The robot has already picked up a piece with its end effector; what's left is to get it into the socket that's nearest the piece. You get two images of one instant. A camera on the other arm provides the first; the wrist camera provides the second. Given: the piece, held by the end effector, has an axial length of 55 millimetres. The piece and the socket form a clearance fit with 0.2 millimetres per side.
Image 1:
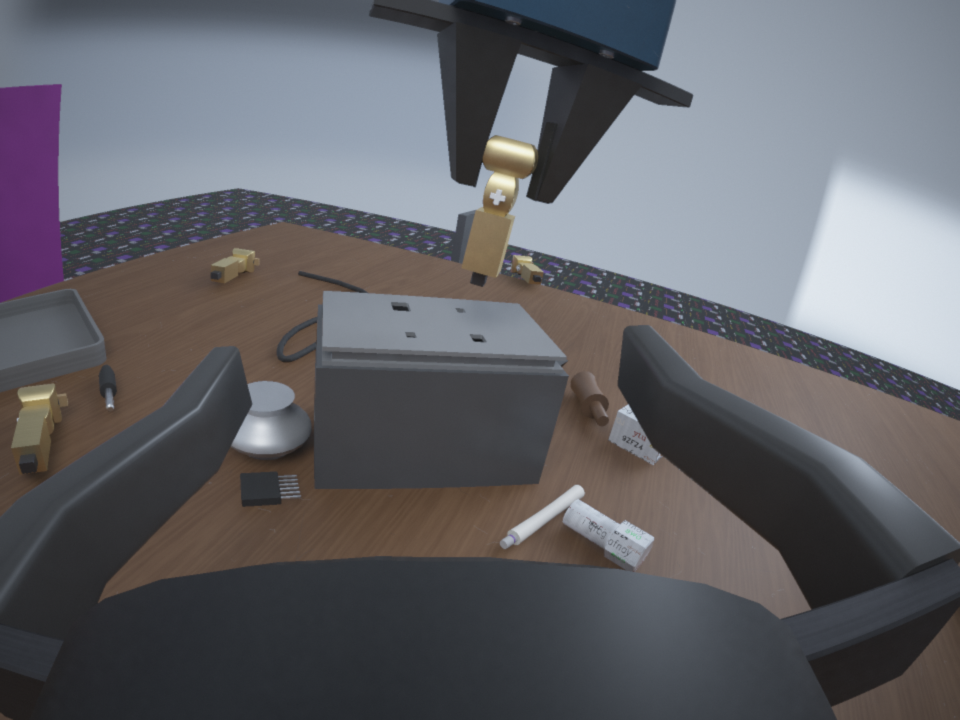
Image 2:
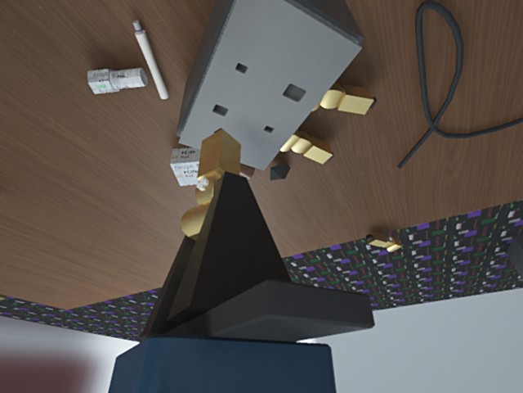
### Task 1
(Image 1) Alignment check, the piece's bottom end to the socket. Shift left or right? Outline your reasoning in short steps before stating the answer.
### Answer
Tip at [477, 283], socket at [478, 338]
Gap along the axis ≈ 22.2 mm
Pushed straight in, it lands at [468, 337]
Its miss has a component of 9.8 px left
Scale that way ≈ 2.57 px/mm
Offset = 9.8 / 2.57 = 3.8 mm
Answer: Right

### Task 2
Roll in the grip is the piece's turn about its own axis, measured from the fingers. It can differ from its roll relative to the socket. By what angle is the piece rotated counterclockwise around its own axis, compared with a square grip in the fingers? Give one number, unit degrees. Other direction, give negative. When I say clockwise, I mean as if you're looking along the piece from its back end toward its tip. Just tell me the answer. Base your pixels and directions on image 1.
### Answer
-25

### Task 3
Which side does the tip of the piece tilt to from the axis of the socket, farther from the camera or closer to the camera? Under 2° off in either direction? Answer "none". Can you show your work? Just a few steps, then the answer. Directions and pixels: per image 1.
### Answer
If it were straight, the piece would be seen about 74° from end-on
It's seen about 75° from end-on
Its back end leans 75 - 74 = 1° farther from the camera, so its tip points closer to the camera
Answer: none

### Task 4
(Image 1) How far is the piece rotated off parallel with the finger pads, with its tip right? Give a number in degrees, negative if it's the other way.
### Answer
0

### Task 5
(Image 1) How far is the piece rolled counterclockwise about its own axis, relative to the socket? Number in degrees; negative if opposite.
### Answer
-25
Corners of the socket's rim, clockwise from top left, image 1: [469, 334], [482, 334], [487, 342], [473, 341]
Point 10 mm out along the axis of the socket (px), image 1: [482, 314]
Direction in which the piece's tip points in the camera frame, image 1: [-0.24, 0.89, 0.39]
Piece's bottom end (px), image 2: [222, 133]
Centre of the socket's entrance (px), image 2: [220, 110]
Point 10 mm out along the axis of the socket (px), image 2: [219, 122]
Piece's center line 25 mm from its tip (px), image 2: [218, 175]
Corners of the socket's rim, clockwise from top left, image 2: [215, 103], [228, 109], [224, 116], [211, 111]
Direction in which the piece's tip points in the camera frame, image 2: [0.00, -0.85, 0.53]
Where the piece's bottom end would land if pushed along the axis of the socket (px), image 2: [223, 105]
